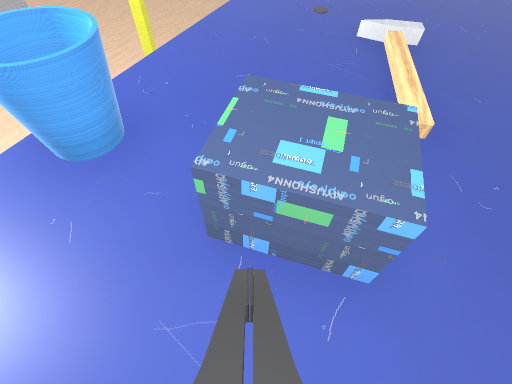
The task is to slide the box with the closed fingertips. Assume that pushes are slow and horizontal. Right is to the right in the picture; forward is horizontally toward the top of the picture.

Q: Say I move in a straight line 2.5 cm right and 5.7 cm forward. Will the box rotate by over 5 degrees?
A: No.

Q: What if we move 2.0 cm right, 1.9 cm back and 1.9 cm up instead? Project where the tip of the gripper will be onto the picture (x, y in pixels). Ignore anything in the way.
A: (309, 311)

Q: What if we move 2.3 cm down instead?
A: (249, 291)
